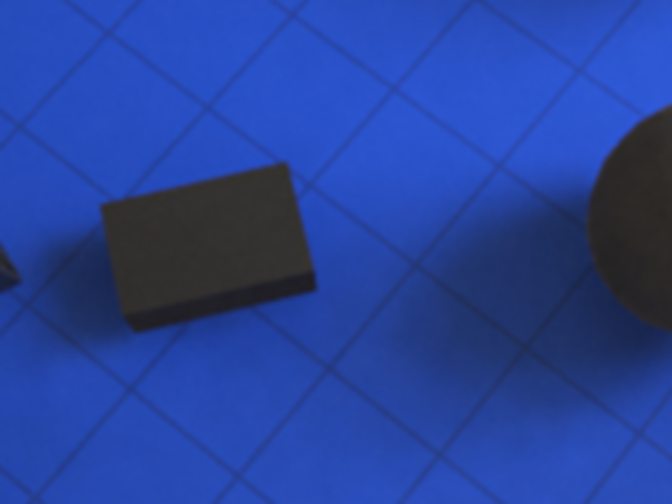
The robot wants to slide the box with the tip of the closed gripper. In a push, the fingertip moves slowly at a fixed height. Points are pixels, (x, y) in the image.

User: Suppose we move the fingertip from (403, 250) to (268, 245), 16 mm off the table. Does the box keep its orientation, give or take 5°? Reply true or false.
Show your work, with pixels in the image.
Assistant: In the image, it goes mostly left.
The center of mass is at (210, 248). Projected to the push's height, it's at (207, 242).
The push's line passes through the center of mass.
Pushing left, through the center of mass, slides it with almost no turn.
Answer: true
